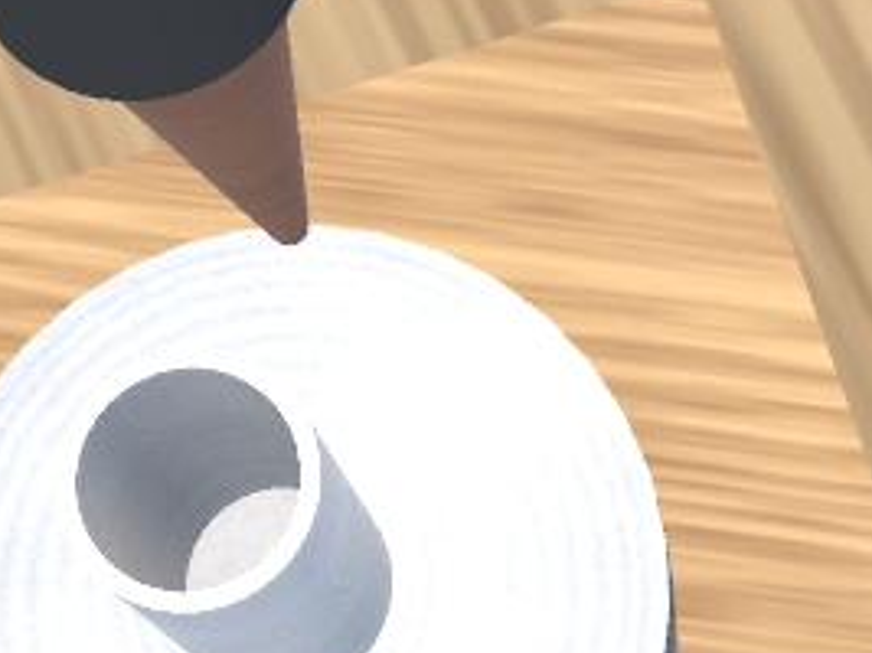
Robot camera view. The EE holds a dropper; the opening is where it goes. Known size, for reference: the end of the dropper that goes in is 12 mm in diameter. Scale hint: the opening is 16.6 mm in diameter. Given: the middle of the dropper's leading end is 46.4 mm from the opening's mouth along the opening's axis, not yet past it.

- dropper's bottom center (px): (289, 226)
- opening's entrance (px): (187, 478)
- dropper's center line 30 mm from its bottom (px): (207, 66)
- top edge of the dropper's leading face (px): (289, 206)
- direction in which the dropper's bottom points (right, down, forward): [0.09, 0.28, 0.96]
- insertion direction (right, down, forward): [0.09, 0.28, 0.96]
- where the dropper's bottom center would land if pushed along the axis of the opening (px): (377, 394)
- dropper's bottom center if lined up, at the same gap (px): (54, 329)
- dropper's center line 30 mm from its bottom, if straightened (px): (205, 66)
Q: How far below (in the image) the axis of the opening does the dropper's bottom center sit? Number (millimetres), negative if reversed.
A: -6.0
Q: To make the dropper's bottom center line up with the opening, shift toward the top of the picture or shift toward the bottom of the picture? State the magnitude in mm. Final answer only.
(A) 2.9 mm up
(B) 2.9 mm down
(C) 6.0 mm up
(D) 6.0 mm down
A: D
